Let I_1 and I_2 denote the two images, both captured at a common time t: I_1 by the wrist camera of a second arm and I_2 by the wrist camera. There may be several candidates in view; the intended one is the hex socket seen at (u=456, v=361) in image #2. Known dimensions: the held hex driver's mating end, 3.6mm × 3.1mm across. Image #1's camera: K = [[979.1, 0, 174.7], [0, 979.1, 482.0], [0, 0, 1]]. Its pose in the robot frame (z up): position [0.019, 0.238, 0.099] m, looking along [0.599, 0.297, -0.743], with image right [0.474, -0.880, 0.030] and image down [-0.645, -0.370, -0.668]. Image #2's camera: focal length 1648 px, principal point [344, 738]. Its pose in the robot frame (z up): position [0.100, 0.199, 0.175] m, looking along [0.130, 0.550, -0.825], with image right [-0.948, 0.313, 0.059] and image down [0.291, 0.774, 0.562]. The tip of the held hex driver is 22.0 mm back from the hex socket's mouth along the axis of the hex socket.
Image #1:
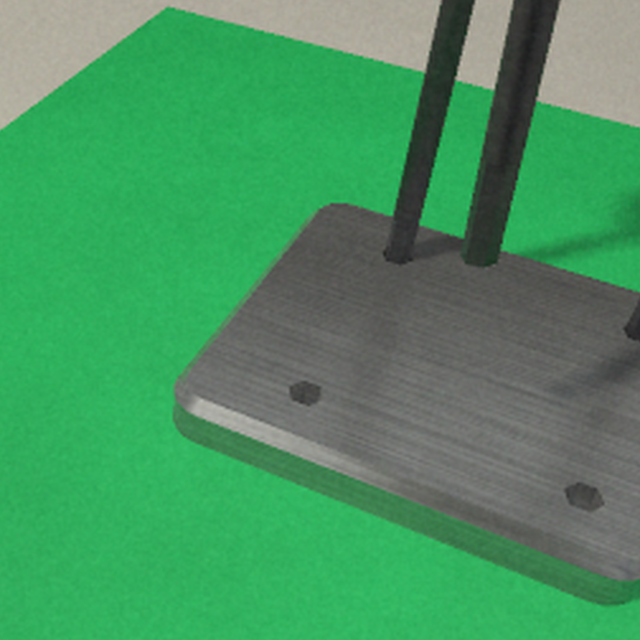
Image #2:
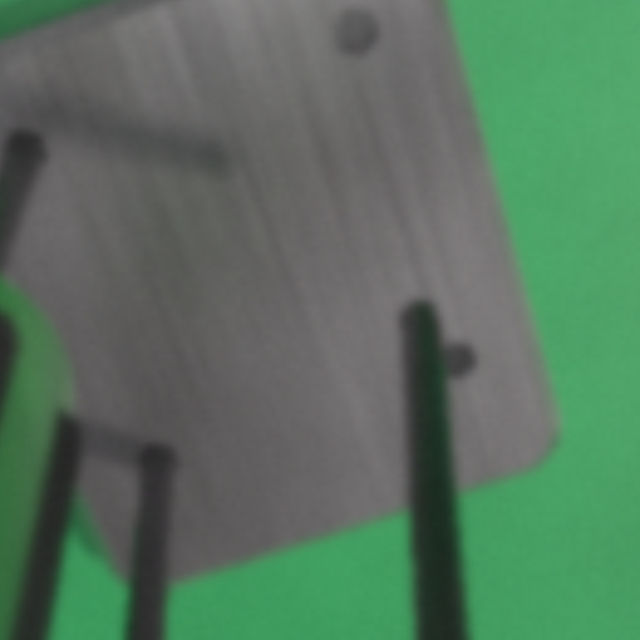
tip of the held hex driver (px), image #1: [478, 260]
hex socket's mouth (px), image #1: [306, 393]
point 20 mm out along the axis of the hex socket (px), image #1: [332, 244]
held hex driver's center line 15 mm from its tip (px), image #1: [514, 100]
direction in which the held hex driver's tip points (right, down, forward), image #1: [0.00, 0.75, 0.66]
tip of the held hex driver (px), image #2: [420, 316]
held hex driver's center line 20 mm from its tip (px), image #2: [429, 442]
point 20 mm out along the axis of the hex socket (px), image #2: [483, 446]
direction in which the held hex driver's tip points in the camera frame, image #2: [0.00, -0.65, 0.76]
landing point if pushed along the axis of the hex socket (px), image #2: [397, 232]
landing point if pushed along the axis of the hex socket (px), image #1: [426, 426]
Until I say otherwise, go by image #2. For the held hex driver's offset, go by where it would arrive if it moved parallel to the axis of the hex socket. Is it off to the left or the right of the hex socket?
left
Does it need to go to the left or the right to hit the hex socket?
right
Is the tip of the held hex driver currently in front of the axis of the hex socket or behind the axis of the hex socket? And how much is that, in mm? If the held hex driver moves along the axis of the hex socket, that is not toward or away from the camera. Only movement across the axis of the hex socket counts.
14 mm in front
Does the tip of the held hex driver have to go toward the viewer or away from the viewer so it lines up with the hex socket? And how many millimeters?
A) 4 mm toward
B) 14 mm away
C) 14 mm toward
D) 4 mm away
B
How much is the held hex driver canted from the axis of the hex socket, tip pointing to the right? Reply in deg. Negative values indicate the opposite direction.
5
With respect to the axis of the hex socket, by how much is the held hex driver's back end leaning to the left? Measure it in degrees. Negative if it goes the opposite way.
5
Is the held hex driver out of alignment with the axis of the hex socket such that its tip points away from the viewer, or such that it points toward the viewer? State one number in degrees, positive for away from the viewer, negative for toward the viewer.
-5
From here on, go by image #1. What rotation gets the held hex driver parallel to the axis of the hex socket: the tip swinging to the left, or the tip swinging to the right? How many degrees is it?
4 deg left
